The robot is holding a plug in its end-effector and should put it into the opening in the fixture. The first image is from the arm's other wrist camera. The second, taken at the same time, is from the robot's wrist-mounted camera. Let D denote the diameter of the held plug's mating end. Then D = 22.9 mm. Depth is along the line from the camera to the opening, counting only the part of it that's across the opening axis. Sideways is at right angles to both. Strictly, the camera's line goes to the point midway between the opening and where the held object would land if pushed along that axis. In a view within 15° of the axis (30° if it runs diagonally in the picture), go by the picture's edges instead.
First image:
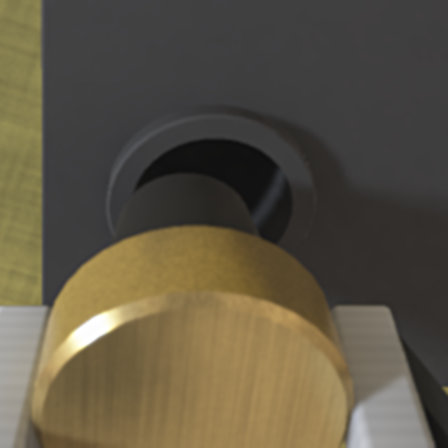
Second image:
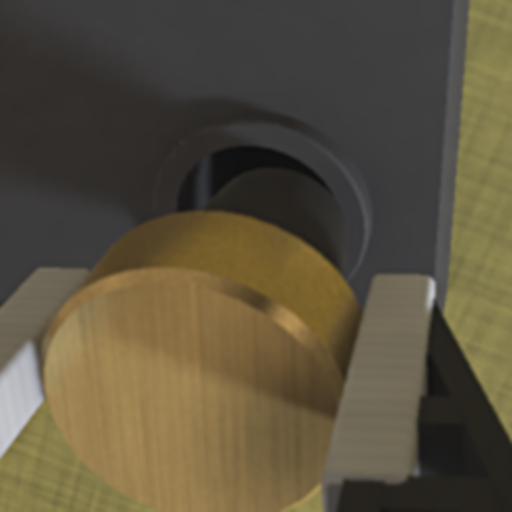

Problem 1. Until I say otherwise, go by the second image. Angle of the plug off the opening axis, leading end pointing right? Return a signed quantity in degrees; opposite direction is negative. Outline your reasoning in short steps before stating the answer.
Leading end at (280, 229)
30 mm back along its center line: (195, 400)
If it were straight, that would be at (195, 400)
The difference has a component of 0.0 px right
At about 10.04 px/mm, that's 0.0 / 10.04 = 0.0 mm
Its tail end leans asin(0.0 / 30) = 0° that way
So: 0
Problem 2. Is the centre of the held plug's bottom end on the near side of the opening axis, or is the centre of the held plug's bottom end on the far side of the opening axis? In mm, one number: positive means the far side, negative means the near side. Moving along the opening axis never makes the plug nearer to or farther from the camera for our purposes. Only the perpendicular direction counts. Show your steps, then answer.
The second image: leading end at (280, 229), opening at (259, 221)
The first image: leading end at (184, 229), opening at (212, 209)
Let g be the gap along the axis, d the offset away from the second image's camera, and s the offset to the right in the second image
s ≈ 3.1 mm
In the second image it looks -0.3 mm out along the axis: 0.61 g + 0.79 d - 0.02 s = -0.3
In the first image it looks 2.4 mm out along the axis: 0.58 g - 0.67 d - 0.47 s = 2.4
Solving: g = 3.3 mm, d = -2.9 mm
So: -2.9
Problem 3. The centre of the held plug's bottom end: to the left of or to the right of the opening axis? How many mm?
right, 3.1 mm
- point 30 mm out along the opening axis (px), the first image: (232, 378)
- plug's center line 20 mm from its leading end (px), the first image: (190, 338)
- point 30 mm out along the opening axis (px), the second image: (170, 381)
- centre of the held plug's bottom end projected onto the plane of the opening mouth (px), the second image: (287, 215)
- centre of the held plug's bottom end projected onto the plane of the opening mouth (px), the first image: (183, 215)
